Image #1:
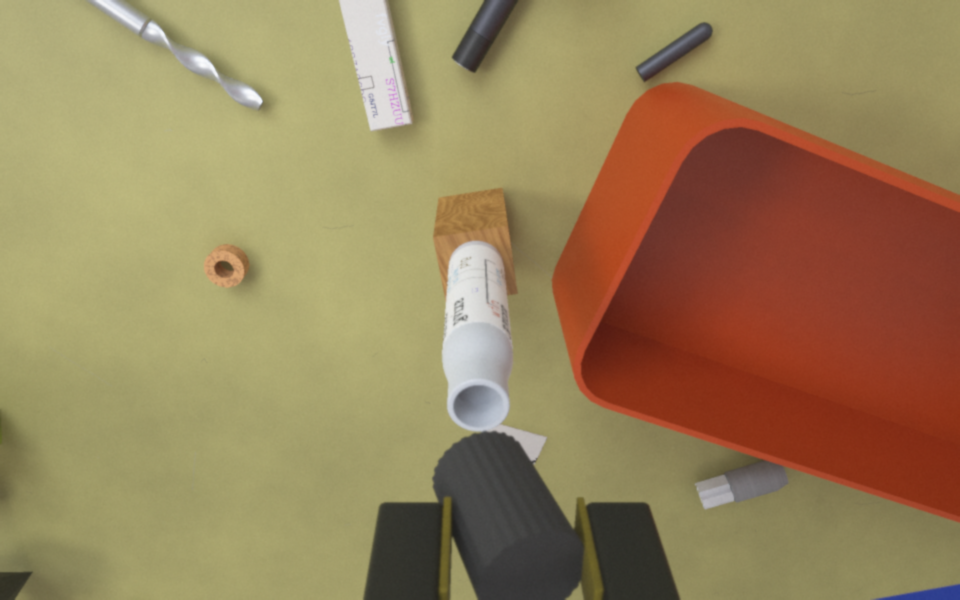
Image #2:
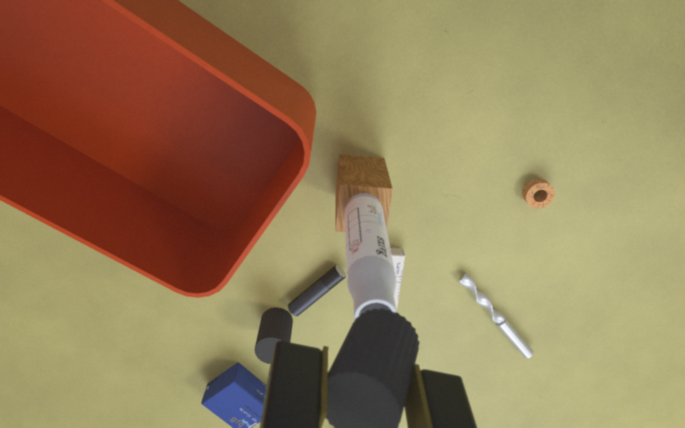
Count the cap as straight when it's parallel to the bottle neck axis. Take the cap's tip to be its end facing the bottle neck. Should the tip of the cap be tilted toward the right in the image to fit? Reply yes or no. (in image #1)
yes
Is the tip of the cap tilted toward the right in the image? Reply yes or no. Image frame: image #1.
no
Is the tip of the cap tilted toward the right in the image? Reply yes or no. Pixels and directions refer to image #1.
no
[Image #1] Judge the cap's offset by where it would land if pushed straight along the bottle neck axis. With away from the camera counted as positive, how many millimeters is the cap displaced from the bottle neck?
5.2 mm
